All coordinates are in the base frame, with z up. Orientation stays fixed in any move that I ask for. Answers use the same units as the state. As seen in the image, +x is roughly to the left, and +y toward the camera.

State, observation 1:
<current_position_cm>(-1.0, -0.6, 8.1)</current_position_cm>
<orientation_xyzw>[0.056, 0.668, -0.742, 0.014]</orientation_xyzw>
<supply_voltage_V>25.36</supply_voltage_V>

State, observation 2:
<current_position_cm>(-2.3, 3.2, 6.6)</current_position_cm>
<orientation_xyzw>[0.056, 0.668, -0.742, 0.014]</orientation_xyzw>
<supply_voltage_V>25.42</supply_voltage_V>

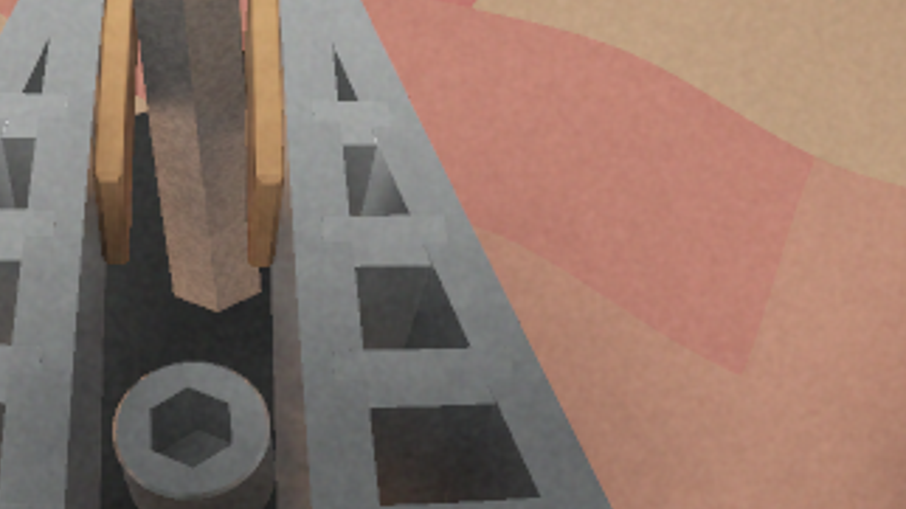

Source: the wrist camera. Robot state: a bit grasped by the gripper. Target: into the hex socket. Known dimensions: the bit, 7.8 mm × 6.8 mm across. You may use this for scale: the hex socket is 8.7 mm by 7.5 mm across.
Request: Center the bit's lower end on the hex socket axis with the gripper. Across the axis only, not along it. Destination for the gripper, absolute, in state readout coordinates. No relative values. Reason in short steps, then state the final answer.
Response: Now at (-2.3, 3.2, 6.6)
Move by (0.5, 0.1, 0.0)
x: -2.3 + 0.5 = -1.8
y: 3.2 + 0.1 = 3.3
z: 6.6 + 0.0 = 6.6
=> (-1.8, 3.3, 6.6)
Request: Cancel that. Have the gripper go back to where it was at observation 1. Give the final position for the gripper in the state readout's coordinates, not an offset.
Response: (-1.0, -0.6, 8.1)
